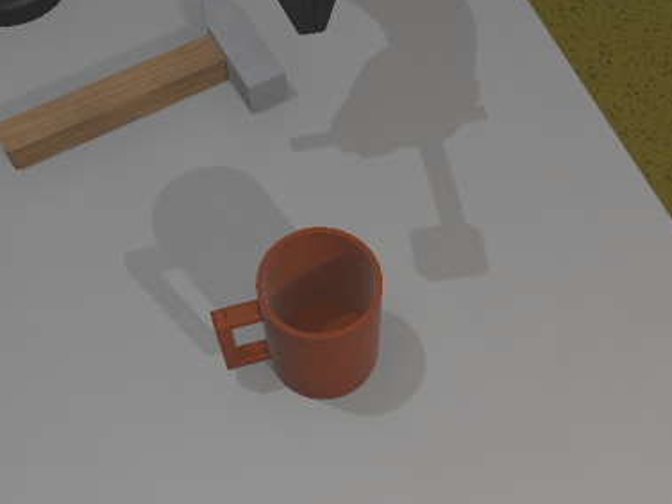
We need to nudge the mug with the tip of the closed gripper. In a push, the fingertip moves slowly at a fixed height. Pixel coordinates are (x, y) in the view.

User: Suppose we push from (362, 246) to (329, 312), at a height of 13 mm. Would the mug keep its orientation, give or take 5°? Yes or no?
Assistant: Yes
